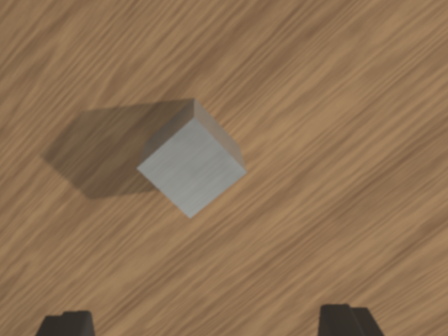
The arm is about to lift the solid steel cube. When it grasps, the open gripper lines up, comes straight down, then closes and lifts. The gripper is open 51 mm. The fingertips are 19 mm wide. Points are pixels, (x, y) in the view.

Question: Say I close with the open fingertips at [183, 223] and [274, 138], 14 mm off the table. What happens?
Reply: It's held firmly, and lifts cleanly.
